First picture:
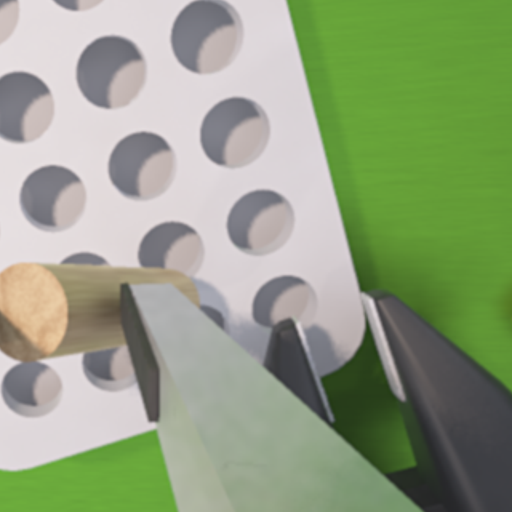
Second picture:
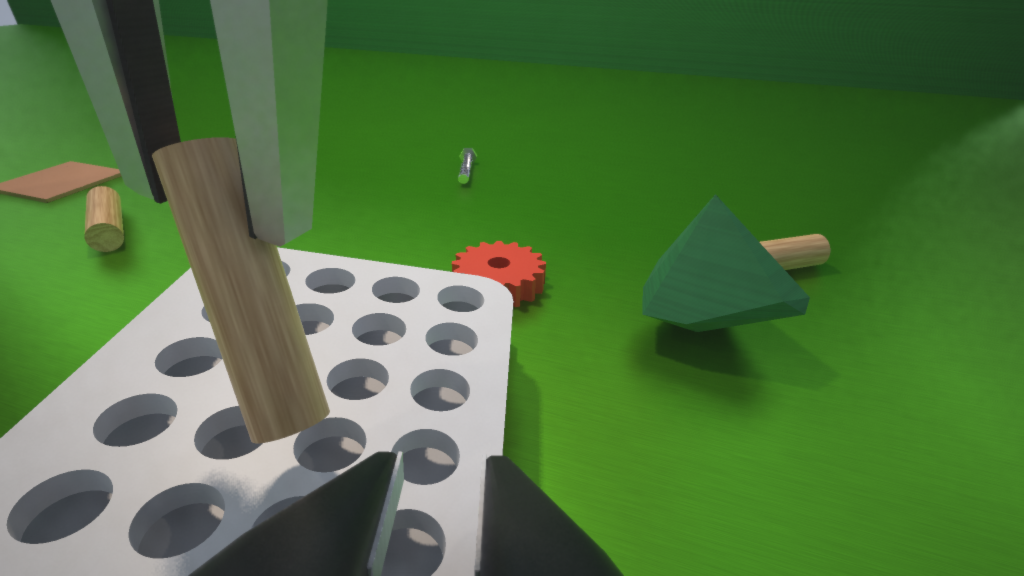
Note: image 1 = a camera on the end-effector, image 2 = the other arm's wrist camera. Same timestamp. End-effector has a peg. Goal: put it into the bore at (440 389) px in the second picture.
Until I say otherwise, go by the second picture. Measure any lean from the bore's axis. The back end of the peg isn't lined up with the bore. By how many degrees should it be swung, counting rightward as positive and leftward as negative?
+16°
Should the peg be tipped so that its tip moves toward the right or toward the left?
Its tip should move toward the left.
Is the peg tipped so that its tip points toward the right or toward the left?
Its tip points toward the right.
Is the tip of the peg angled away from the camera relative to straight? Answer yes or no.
no
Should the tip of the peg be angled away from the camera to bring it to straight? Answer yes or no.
yes
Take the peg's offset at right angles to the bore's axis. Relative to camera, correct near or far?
Far
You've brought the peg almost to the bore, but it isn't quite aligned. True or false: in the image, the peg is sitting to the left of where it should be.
True
